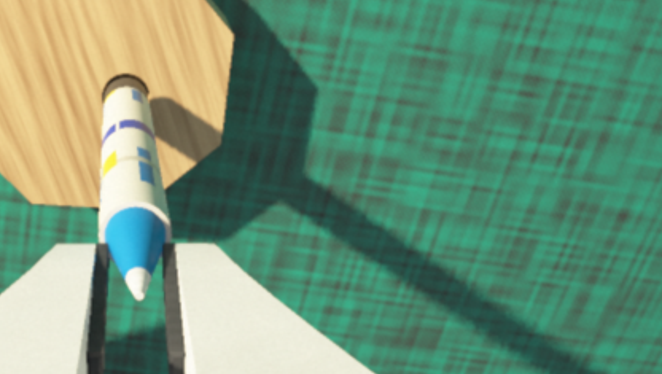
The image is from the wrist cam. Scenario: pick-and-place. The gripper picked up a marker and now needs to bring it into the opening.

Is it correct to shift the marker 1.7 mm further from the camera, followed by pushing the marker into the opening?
No. Swing the marker's rear end 4.3° further from the camera, pivoting on its leading end. Then make that move, and push it straight in.
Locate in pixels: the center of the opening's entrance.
[126, 96]
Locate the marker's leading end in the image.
[126, 99]
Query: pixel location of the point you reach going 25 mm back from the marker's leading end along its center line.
[127, 123]
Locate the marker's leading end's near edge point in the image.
[126, 80]
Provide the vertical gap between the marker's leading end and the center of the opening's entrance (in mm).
7.2
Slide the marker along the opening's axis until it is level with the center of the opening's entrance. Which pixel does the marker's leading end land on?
[126, 91]
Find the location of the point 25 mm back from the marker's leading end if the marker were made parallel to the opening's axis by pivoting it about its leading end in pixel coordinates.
[125, 130]
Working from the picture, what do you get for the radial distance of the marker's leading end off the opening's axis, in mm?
1.7
